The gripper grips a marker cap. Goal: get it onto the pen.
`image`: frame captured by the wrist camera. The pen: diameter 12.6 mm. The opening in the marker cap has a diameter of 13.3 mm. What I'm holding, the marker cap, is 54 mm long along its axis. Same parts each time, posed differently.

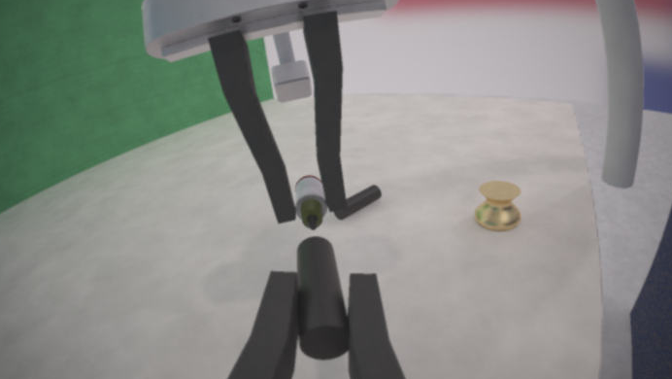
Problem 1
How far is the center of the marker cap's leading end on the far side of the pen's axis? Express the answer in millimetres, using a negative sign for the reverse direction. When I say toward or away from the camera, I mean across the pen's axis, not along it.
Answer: 0
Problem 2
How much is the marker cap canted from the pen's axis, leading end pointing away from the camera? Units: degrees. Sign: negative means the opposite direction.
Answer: 0
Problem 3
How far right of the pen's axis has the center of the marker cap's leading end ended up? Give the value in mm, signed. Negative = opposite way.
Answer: 0
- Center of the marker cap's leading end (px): [315, 252]
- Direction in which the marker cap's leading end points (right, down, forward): [-0.13, -0.34, 0.93]

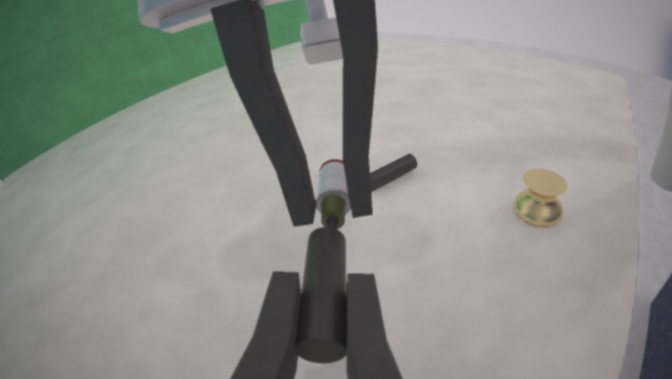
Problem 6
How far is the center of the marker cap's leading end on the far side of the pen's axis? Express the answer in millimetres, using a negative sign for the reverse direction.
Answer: 0
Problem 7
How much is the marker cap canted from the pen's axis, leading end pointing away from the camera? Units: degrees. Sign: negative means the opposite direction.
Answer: 0
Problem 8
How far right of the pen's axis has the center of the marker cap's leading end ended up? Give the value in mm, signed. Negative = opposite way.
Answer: -2
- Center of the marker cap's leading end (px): [326, 240]
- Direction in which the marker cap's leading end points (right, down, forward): [0.00, -0.52, 0.86]

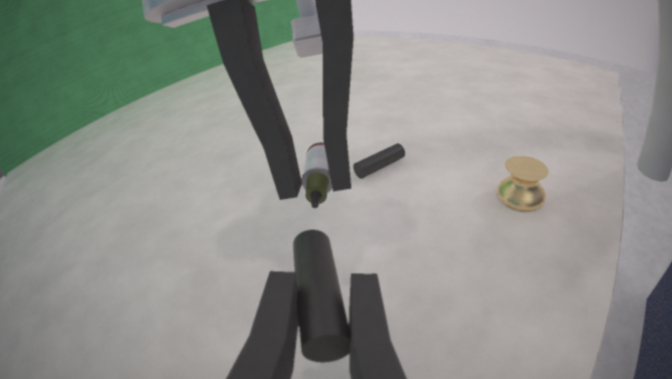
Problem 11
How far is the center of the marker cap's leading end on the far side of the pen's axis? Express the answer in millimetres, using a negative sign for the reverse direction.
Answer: 3
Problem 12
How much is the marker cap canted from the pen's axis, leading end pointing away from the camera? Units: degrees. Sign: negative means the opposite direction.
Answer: 5
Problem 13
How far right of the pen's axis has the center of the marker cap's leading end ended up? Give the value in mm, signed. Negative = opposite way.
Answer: 1
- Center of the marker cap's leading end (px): [311, 244]
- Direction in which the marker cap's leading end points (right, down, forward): [-0.16, -0.46, 0.87]

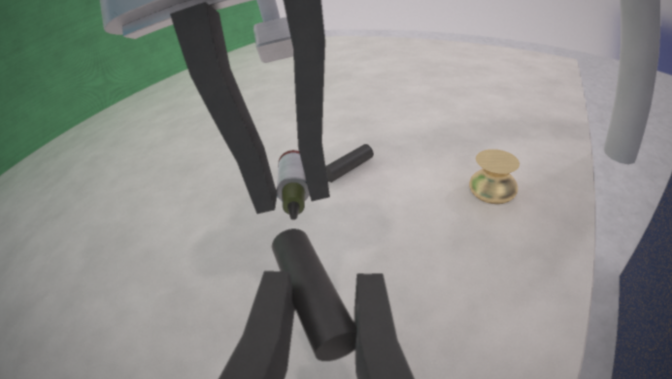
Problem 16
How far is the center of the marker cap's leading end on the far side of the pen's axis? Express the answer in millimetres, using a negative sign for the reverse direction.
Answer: 0
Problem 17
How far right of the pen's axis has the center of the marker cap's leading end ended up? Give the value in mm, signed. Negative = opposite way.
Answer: -2
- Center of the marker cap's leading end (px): [289, 243]
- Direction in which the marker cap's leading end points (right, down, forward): [-0.40, -0.49, 0.78]
